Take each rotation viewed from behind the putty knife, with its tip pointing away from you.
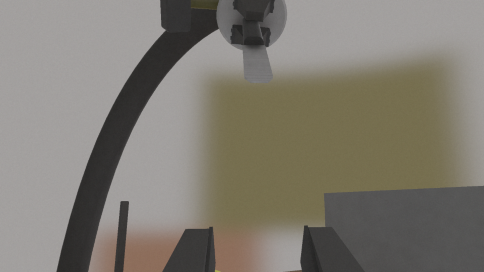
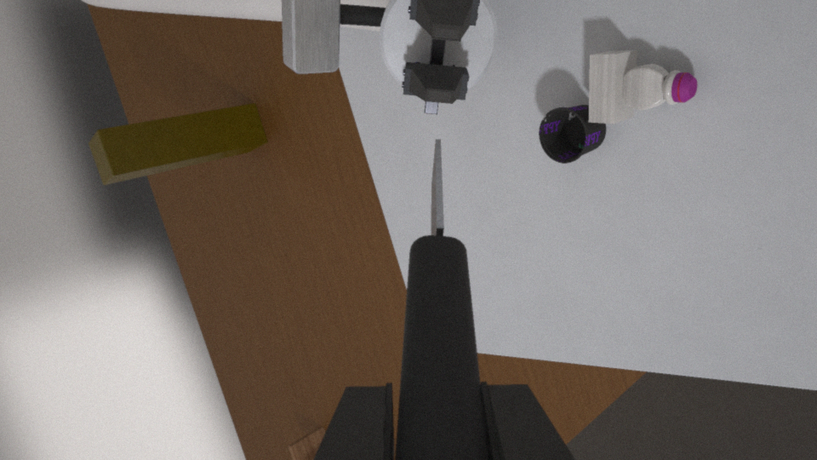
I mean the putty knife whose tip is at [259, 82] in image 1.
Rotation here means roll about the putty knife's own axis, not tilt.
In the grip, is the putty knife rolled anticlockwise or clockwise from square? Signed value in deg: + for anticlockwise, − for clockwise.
-4.2
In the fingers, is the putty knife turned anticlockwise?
no
